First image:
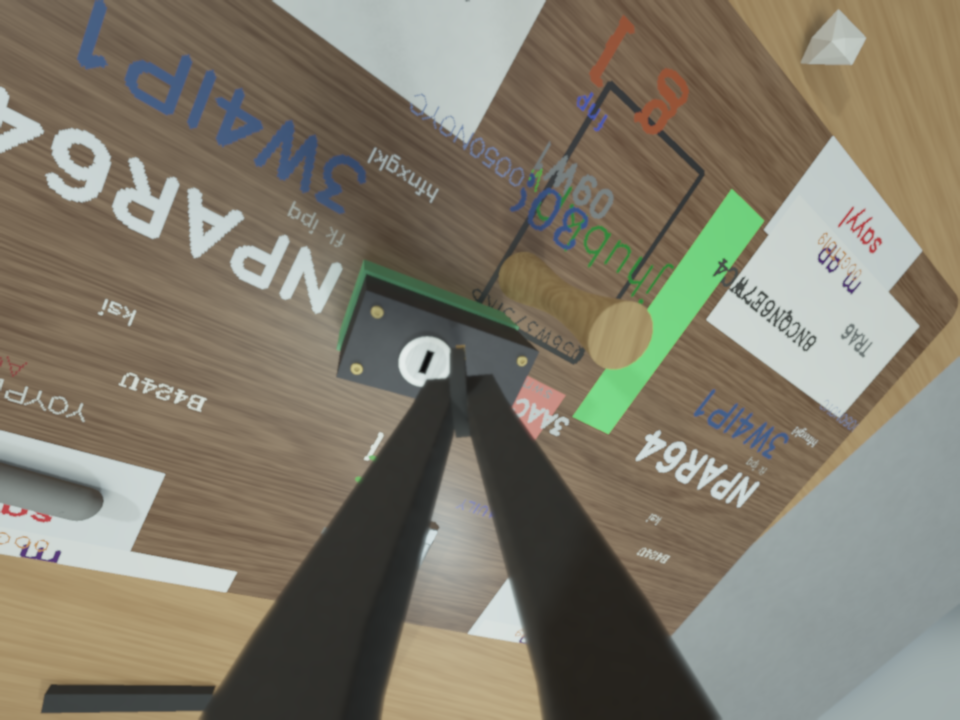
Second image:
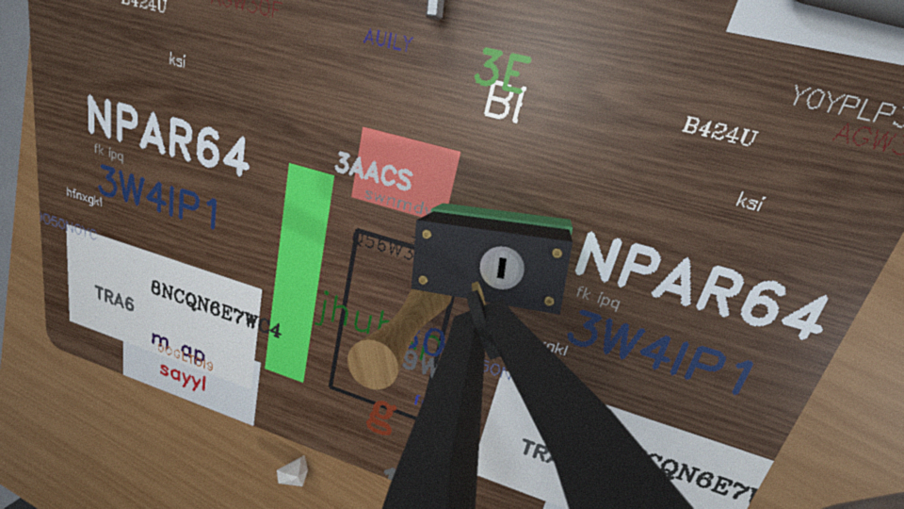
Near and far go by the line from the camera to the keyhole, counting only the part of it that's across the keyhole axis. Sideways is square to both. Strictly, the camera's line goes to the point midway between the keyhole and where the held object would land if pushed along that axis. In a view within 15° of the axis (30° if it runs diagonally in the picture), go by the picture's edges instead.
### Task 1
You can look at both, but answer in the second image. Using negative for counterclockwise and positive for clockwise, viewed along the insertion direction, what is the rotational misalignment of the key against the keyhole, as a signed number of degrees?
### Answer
-28°
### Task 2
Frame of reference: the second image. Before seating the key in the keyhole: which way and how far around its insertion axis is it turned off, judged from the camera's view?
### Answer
counterclockwise 28°
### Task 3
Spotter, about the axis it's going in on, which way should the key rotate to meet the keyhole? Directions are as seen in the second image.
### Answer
Clockwise
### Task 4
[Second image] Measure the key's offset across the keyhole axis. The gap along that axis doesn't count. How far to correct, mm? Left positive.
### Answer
-5.3 mm
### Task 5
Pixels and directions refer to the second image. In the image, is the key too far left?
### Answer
Yes
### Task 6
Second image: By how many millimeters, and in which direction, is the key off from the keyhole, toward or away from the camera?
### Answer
12.0 mm away from the camera
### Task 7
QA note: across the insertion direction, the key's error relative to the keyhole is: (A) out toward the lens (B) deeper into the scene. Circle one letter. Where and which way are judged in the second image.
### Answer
B
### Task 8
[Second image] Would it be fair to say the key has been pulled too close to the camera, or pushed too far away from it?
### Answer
pushed
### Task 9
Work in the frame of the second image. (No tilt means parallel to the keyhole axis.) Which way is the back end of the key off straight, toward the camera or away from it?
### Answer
Toward the camera, by 5°.
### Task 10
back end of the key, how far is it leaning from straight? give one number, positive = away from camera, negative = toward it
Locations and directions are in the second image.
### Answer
-5°
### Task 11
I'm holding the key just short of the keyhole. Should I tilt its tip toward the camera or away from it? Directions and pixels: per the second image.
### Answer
Toward the camera.
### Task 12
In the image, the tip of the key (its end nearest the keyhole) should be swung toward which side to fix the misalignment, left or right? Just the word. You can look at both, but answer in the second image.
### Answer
right
